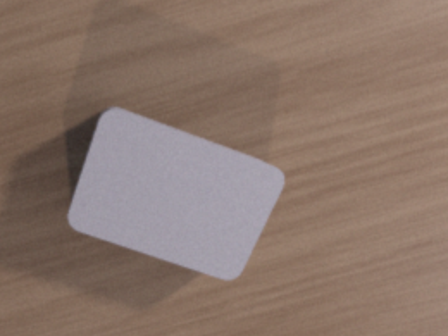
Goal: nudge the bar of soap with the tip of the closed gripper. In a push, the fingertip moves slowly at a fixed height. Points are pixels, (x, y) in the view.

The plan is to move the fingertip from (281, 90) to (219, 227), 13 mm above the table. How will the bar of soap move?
It slides, and turns clockwise by about 40° (seen from above).
